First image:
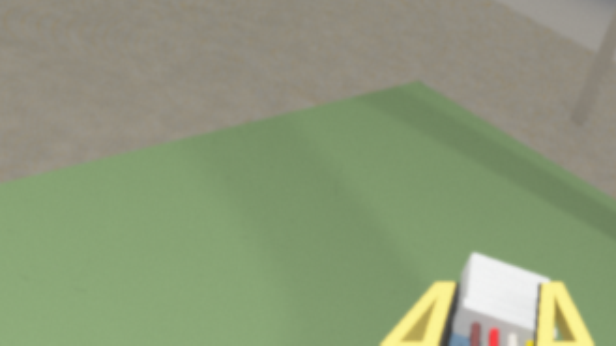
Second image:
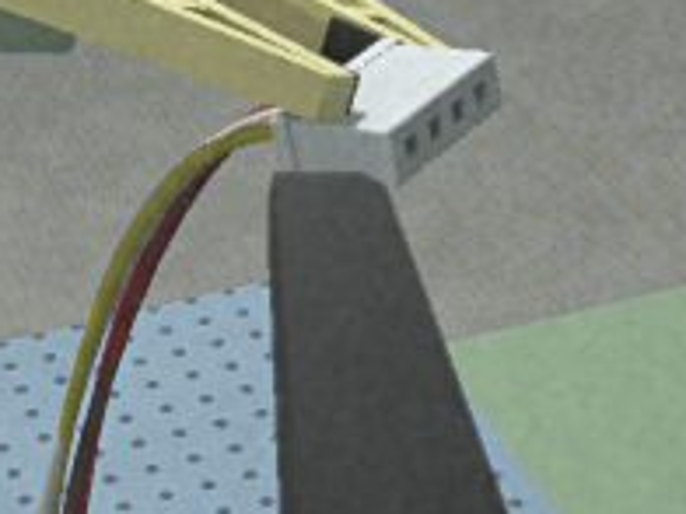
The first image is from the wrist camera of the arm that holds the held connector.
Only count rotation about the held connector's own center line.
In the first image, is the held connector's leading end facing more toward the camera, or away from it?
Away
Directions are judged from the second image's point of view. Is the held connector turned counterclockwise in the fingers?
Yes
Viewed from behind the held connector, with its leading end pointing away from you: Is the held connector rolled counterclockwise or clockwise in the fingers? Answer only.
Clockwise
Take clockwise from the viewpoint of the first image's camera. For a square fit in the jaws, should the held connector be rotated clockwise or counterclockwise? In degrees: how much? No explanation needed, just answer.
26° counterclockwise
